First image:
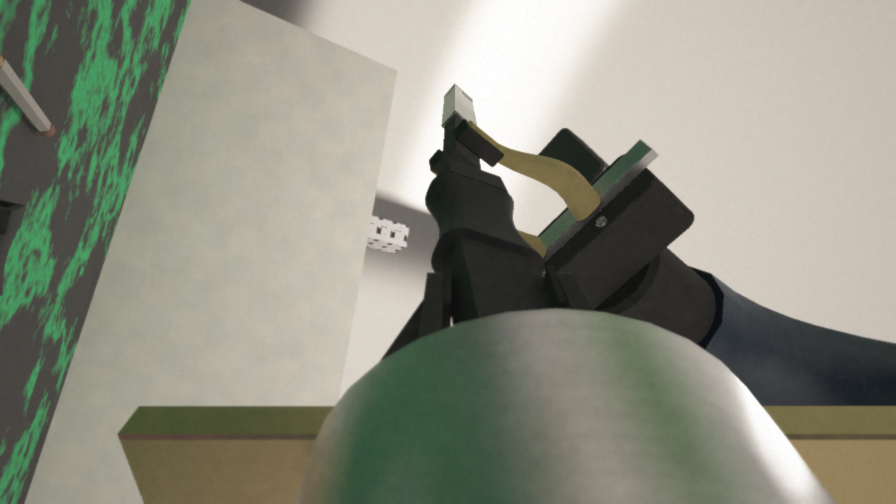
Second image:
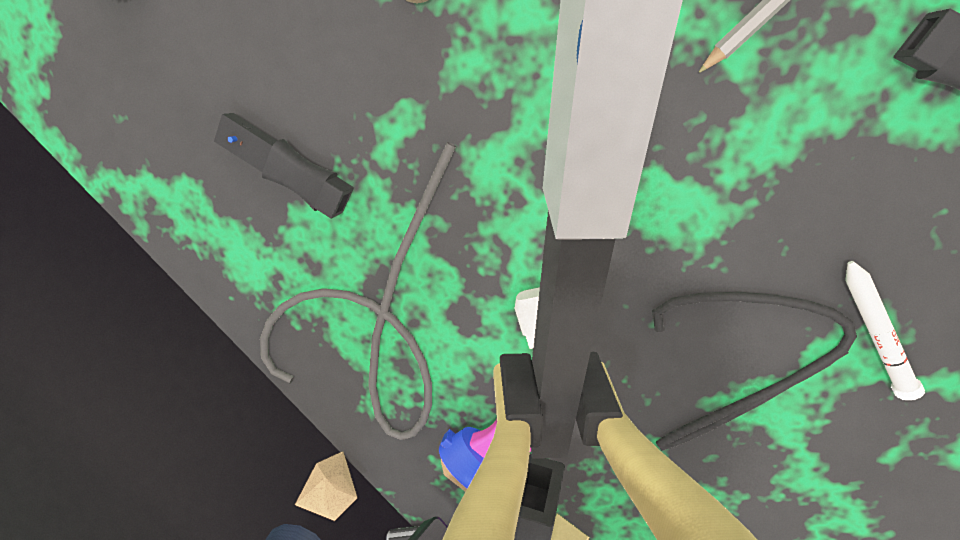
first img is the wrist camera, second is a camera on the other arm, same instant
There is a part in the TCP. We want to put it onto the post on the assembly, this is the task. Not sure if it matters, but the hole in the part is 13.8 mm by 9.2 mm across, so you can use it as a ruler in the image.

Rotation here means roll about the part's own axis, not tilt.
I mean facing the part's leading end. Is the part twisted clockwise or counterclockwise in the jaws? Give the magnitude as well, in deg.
counterclockwise, 21 degrees

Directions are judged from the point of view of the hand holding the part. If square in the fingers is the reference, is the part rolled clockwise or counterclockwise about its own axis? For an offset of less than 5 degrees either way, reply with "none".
clockwise

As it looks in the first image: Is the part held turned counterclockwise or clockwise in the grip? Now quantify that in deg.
clockwise, 21 degrees

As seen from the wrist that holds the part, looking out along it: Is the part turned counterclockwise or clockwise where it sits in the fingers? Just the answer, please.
clockwise
